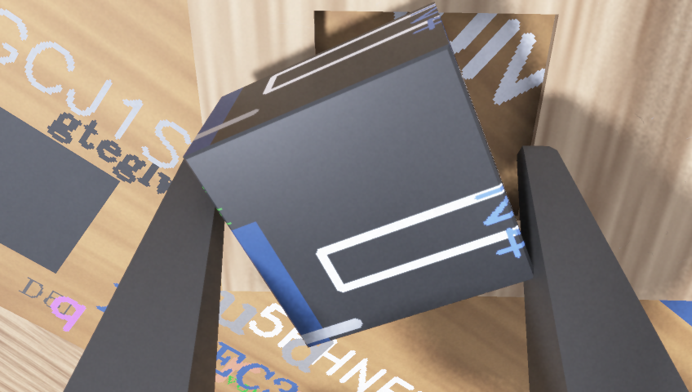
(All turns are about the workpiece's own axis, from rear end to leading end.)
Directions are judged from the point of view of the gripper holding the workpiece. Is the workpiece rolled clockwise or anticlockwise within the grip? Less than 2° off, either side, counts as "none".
Anticlockwise
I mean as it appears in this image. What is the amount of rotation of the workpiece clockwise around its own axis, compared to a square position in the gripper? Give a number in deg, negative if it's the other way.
-25
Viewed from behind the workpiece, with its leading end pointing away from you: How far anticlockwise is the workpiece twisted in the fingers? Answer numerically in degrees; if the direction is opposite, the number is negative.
25
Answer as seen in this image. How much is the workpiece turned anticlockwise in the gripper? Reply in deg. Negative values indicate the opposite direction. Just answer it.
25
